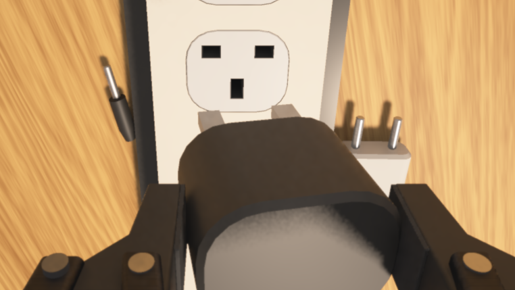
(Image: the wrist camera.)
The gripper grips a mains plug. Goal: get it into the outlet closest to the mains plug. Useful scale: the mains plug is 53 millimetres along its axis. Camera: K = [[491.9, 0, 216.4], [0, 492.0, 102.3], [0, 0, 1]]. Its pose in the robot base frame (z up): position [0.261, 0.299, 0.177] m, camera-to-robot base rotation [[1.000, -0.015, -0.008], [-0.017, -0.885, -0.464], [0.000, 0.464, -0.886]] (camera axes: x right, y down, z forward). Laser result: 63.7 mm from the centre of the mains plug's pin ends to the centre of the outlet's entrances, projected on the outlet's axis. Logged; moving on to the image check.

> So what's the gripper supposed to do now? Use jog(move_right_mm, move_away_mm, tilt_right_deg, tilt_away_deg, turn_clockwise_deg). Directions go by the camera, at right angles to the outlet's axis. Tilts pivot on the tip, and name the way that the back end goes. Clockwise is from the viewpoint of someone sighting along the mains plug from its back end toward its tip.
jog(-0.3, 6.0, -11, 1, 0)
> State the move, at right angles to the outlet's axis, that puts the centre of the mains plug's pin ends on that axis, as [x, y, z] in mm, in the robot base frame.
[0.2, -6.0, 0.0]
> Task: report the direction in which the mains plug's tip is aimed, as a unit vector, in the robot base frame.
[-0.18, -0.03, -0.98]
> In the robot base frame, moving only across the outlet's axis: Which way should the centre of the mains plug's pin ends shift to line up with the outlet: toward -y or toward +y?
-y
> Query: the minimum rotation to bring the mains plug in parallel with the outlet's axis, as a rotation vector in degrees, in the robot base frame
[2, -11, 0]
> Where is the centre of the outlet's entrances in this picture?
[237, 72]
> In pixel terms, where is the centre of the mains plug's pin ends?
[244, 140]
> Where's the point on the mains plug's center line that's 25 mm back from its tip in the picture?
[266, 188]
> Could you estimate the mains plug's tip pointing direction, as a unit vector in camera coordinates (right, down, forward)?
[-0.18, -0.43, 0.89]
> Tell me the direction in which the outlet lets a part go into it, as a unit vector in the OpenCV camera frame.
[0.00, -0.46, 0.89]
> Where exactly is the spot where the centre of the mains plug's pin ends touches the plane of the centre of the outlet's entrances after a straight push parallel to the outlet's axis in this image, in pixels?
[236, 59]
